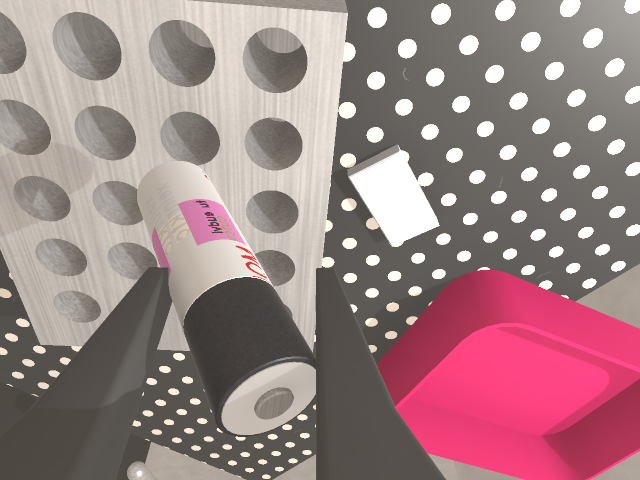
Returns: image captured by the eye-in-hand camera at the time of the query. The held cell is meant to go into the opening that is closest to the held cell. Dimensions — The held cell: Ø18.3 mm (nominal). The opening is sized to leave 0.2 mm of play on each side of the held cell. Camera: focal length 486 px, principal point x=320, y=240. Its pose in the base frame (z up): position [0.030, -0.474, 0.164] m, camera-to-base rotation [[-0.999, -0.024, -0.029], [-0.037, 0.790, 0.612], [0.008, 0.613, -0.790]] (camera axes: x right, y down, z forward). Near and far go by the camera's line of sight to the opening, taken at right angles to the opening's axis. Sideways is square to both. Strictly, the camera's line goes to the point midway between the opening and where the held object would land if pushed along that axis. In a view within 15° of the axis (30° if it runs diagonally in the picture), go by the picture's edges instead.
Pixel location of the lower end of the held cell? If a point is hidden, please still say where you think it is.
x=174, y=193

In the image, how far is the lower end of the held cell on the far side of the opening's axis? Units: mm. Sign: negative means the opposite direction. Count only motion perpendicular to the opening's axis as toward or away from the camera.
-6.5

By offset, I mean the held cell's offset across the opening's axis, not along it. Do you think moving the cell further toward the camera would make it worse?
Yes

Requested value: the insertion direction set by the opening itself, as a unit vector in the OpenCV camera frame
[-0.01, -0.61, 0.79]

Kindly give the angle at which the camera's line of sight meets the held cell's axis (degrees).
33°

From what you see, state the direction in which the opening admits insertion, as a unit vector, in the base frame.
[0.00, 0.00, -1.00]

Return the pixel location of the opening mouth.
x=190, y=139

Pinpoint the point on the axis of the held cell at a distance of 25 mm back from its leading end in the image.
x=202, y=251

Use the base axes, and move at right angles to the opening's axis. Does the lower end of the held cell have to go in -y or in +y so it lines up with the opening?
+y

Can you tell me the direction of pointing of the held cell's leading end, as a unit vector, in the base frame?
[0.44, -0.01, -0.90]

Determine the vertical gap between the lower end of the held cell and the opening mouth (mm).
39.4 mm

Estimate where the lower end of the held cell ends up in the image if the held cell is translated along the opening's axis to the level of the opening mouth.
x=203, y=125

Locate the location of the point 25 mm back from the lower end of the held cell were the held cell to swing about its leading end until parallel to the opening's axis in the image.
x=147, y=257

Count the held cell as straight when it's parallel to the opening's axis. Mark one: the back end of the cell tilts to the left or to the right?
right

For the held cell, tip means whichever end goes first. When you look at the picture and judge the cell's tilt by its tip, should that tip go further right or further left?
The tip should go further right.

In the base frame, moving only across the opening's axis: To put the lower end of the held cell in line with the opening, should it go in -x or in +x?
+x

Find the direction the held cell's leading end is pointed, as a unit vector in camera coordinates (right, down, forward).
[-0.44, -0.57, 0.69]
